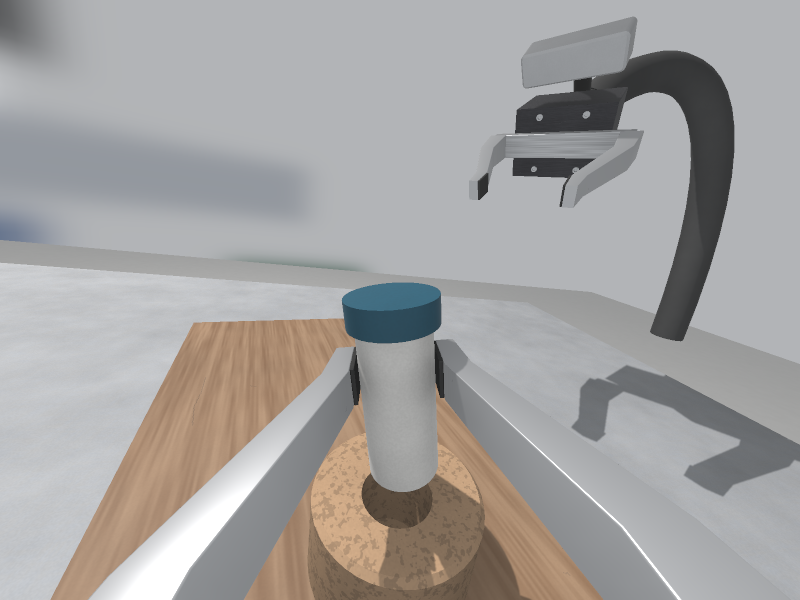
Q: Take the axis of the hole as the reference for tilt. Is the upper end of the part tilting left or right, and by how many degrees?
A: Left, 11 degrees
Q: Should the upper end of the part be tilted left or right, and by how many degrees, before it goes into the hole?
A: Right, 11 degrees
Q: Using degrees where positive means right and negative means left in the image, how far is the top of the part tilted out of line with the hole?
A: -11°
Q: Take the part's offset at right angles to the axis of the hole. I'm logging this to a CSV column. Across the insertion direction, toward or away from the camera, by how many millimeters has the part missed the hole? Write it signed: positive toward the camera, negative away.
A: -4.4
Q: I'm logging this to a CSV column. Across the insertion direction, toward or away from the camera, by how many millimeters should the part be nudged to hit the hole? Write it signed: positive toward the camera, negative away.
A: 4.4
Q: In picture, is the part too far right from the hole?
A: Yes
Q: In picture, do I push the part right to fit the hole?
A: No
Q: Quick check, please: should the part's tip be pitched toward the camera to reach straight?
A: Yes
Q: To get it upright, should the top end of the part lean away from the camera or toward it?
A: away
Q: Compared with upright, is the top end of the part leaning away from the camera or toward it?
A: toward
